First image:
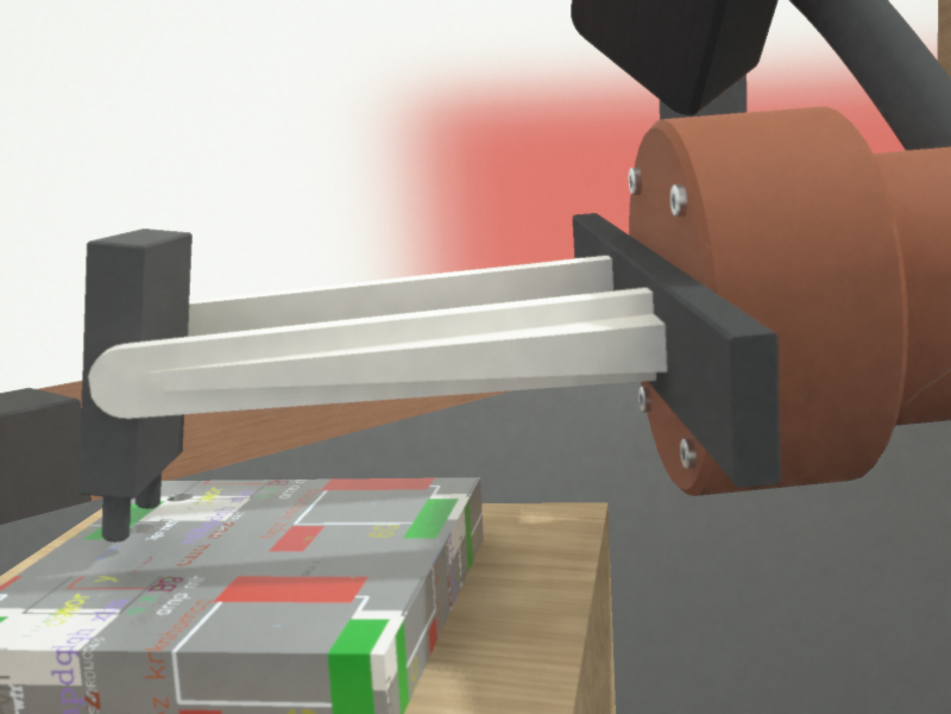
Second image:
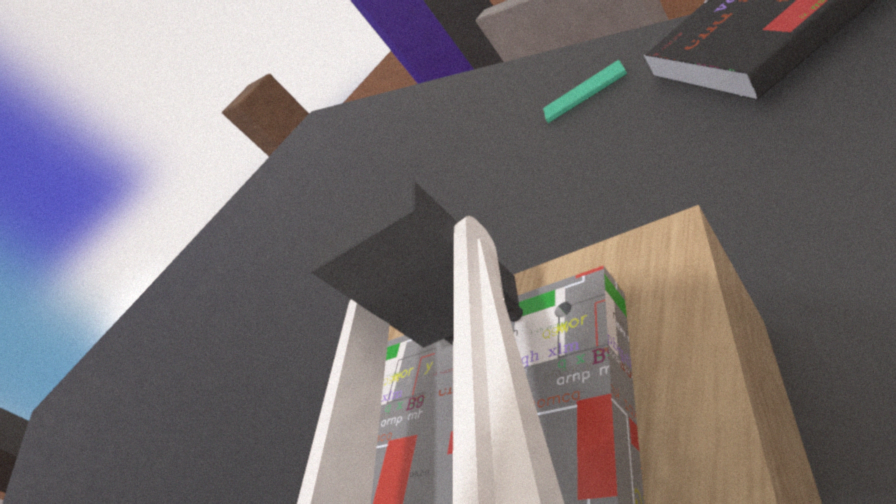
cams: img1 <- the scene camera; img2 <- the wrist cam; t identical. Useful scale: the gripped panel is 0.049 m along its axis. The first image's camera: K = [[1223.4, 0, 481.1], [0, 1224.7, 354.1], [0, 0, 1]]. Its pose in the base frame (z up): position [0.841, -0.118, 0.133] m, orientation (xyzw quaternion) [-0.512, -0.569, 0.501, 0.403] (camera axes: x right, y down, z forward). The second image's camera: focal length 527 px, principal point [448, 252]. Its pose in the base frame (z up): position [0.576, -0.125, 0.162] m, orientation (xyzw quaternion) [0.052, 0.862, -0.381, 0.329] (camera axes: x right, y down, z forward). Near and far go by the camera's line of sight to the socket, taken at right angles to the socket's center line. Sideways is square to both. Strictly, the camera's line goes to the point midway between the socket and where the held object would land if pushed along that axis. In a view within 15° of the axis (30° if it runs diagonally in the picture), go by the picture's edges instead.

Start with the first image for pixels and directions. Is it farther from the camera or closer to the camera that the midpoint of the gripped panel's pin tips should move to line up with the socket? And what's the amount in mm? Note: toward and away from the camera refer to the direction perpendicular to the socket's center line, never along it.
11.2 mm farther
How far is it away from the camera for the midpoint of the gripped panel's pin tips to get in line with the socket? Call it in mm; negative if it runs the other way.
11.2
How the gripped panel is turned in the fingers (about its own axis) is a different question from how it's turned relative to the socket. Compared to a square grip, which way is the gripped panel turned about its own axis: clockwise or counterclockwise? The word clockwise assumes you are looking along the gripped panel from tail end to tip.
Clockwise
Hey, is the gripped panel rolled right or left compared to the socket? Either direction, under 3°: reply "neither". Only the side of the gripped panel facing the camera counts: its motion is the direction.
Right
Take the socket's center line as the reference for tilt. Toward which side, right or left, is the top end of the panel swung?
right
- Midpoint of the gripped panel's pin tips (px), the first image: [132, 521]
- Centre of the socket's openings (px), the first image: [159, 512]
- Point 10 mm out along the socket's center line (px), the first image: [154, 459]
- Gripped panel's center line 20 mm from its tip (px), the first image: [136, 408]
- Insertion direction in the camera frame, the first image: [0.05, 0.98, 0.17]
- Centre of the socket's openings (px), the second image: [530, 319]
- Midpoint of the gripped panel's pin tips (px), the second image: [487, 328]
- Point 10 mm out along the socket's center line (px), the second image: [509, 297]
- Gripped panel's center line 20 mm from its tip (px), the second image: [442, 292]
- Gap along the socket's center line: 2.2 mm
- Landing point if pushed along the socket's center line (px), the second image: [492, 332]
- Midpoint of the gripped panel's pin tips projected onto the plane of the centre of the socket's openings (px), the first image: [133, 534]
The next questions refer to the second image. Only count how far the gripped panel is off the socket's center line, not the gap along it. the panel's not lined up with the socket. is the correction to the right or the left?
to the right
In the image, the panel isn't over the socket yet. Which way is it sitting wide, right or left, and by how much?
Left, 9.9 mm
